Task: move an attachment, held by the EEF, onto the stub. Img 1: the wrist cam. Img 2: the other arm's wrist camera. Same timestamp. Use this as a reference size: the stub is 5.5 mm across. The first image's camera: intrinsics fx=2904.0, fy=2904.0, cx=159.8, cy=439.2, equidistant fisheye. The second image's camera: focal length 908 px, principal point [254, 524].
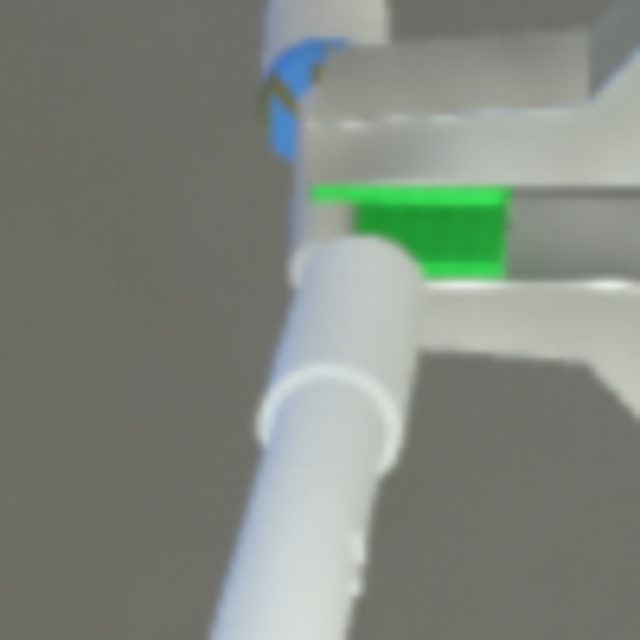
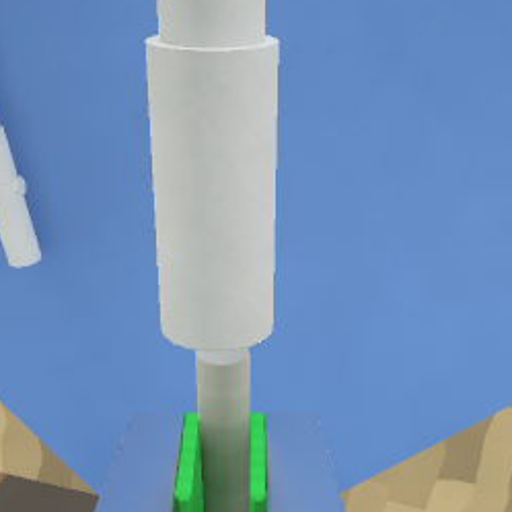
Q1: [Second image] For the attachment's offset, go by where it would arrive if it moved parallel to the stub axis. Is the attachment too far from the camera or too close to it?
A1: Too close to the camera, by 3.3 mm.
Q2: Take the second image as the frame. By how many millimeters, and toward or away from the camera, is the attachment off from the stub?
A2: 3.3 mm toward the camera.
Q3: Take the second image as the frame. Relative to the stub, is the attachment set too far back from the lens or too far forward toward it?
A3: Too far forward toward the lens, 3.3 mm.
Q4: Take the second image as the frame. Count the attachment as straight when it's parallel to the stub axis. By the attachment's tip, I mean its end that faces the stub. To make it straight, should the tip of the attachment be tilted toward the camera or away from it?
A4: The tip should be tilted 6° away from the camera.
